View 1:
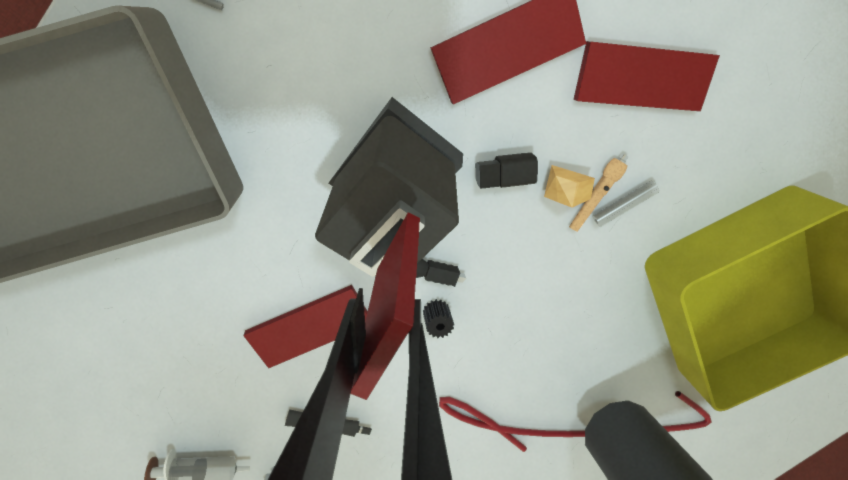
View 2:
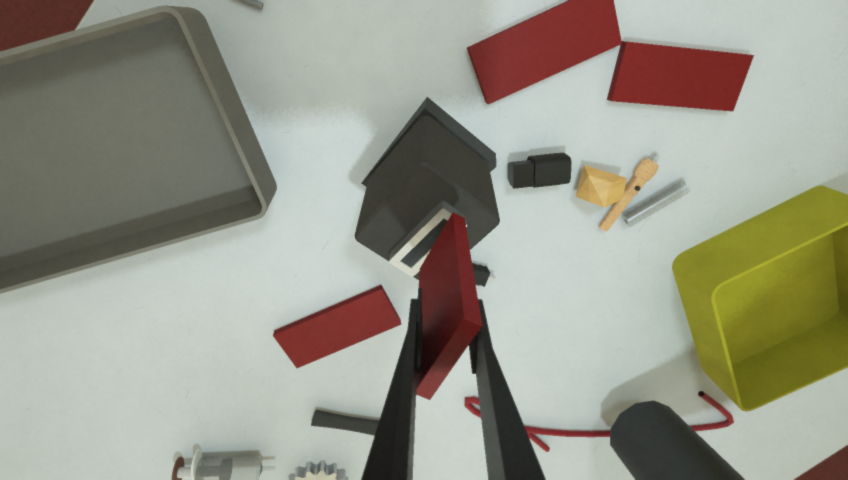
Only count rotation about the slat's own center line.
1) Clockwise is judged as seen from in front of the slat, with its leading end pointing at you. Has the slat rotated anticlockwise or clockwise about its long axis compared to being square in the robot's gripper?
anticlockwise
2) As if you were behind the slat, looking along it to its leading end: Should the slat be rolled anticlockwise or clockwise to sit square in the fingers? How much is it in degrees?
28° anticlockwise
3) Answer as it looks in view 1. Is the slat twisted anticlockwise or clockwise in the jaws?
clockwise
